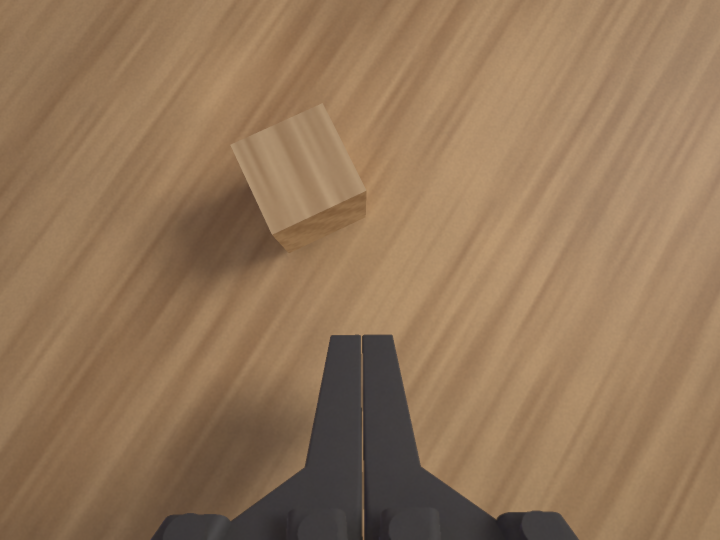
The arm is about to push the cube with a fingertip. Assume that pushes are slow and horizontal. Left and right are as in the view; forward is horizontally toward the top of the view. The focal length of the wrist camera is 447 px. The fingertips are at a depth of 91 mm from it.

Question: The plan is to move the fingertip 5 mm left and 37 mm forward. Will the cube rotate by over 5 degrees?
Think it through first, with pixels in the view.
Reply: The push goes from (361, 369) to (338, 195).
In the view, it goes mostly up.
The center of mass is at (304, 184). Projected to the push's height, it's at (300, 174).
The push's line passes right of the center of mass.
Pushing up, right of the center of mass, turns it counterclockwise.
Answer: Yes.

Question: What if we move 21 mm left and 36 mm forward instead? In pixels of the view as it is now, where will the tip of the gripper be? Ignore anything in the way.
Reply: (263, 196)
